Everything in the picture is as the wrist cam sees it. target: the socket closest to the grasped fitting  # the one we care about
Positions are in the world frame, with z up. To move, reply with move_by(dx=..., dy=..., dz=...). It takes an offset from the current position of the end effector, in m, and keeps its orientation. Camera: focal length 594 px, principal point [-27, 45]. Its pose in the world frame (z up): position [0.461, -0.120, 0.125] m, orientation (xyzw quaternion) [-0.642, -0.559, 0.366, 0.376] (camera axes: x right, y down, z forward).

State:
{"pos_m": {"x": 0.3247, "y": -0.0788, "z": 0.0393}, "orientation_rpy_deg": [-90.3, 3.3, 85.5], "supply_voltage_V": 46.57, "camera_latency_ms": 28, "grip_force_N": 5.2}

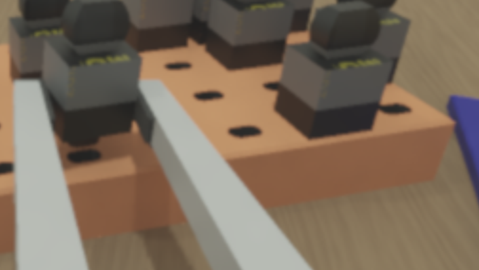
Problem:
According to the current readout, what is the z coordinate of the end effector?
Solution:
0.0393
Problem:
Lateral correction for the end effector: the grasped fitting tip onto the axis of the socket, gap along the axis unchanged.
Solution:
move_by(dx=0.0024, dy=-0.0002, dz=0.0000)
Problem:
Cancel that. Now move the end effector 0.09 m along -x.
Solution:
move_by(dx=-0.0900, dy=0.0000, dz=0.0000)
